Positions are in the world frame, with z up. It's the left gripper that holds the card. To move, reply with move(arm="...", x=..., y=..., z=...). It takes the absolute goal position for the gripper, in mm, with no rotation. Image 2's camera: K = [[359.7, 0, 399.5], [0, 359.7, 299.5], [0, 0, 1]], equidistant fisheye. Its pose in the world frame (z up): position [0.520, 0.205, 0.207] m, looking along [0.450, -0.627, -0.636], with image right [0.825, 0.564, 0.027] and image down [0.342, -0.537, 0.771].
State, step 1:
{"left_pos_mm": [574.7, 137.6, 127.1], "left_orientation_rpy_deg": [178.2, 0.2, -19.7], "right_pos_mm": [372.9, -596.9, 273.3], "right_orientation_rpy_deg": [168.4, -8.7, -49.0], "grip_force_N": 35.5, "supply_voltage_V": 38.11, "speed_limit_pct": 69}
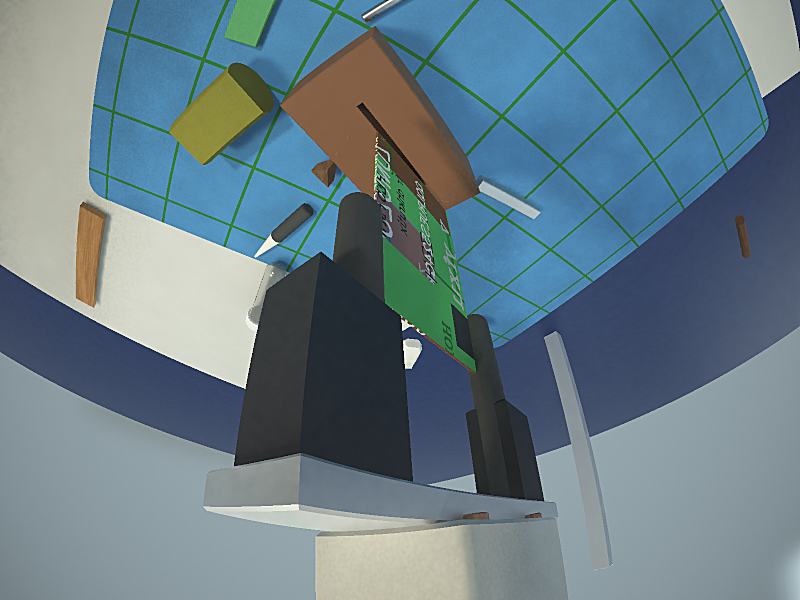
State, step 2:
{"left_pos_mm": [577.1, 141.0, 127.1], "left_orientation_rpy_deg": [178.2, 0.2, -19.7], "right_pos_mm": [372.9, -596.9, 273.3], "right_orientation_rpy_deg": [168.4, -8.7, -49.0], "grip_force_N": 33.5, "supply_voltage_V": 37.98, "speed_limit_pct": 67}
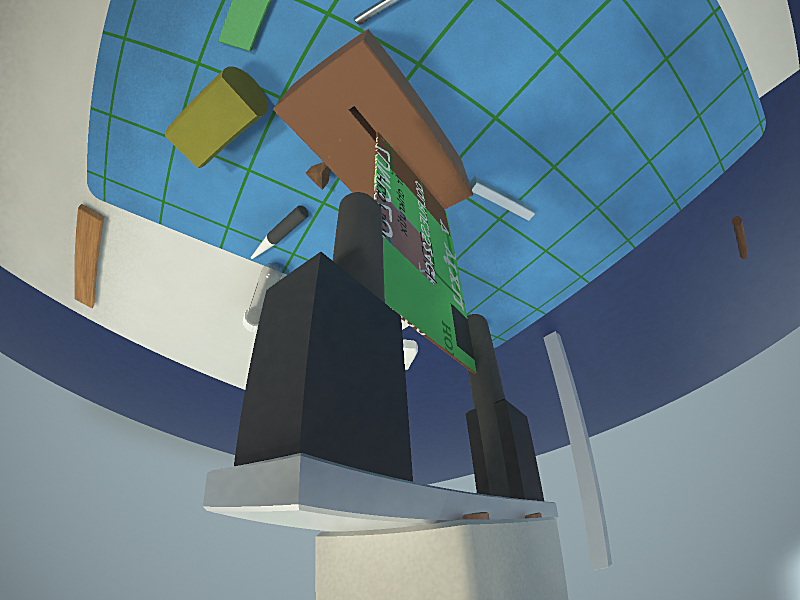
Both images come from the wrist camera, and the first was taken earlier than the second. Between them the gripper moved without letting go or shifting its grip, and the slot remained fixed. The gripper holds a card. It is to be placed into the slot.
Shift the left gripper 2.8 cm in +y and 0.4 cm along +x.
move(arm="left", x=581.1, y=169.0, z=127.1)

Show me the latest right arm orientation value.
[168.4, -8.7, -49.0]
